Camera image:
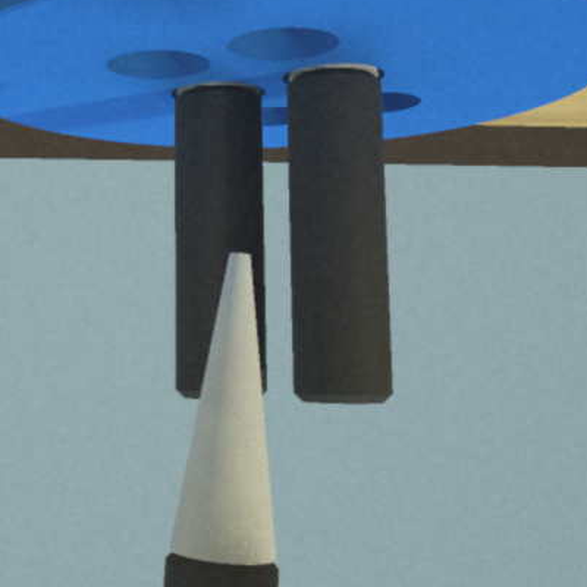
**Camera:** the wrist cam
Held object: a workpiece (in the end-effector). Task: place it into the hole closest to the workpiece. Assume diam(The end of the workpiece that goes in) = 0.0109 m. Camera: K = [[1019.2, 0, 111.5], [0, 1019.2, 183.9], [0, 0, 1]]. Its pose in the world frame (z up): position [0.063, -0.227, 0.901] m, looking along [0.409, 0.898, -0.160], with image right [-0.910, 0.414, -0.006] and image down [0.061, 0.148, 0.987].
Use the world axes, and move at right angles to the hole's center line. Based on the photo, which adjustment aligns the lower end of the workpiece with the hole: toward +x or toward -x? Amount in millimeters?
-x, 4.5 mm
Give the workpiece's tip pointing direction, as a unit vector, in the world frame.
[-0.06, 0.04, -1.00]
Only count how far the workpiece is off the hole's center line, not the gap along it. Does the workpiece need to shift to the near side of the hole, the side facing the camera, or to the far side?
far
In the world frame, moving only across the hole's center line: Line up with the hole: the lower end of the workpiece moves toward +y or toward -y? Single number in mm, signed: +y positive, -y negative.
2.8
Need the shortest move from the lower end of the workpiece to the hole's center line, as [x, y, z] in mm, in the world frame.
[-4.5, 2.8, 0.0]
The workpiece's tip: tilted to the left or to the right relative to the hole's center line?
Right
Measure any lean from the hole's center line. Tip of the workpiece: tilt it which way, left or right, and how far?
4° to the left
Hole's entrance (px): (282, 44)
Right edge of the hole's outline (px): (339, 42)
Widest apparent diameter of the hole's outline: 113 px
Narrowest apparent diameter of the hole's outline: 33 px
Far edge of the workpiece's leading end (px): (240, 255)
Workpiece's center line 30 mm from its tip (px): (222, 545)
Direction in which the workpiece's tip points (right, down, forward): [0.08, -0.98, 0.17]
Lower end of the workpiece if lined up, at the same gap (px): (287, 255)
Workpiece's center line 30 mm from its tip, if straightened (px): (244, 545)
